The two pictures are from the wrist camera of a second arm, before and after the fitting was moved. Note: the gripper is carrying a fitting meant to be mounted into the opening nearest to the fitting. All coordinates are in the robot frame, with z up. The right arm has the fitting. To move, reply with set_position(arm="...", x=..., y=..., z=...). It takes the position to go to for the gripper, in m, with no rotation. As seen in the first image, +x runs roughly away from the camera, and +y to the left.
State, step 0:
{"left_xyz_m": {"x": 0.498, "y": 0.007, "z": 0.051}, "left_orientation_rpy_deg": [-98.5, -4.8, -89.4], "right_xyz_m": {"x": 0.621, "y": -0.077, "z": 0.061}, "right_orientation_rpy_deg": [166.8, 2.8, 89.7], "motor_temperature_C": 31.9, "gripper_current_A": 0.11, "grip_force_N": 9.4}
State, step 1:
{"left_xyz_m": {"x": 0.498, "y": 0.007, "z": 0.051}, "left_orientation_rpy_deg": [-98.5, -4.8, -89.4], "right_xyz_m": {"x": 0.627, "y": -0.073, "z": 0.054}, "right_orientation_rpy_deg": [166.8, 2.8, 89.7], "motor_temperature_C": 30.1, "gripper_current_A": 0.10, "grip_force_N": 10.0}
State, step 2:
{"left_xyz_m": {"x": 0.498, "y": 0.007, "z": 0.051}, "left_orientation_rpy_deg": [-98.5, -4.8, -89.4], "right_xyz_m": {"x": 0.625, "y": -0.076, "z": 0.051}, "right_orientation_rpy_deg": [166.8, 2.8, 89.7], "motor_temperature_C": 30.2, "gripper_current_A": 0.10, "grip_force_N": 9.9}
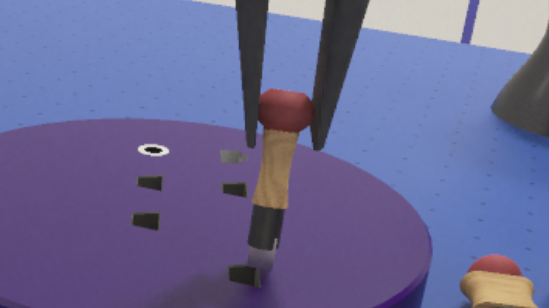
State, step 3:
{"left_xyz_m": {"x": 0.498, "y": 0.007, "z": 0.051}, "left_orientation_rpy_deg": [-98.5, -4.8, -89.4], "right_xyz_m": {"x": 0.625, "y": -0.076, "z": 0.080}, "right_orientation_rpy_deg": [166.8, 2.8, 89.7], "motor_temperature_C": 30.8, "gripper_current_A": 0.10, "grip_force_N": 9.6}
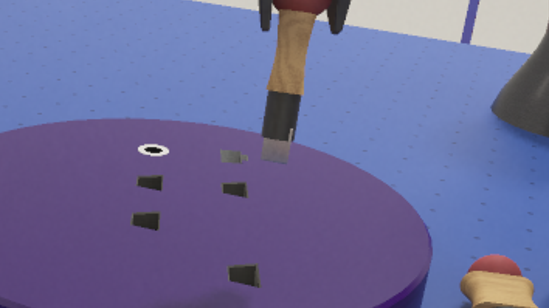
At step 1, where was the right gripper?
{"x": 0.627, "y": -0.073, "z": 0.054}
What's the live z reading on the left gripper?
0.051 m
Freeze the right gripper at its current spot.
set_position(arm="right", x=0.625, y=-0.076, z=0.080)
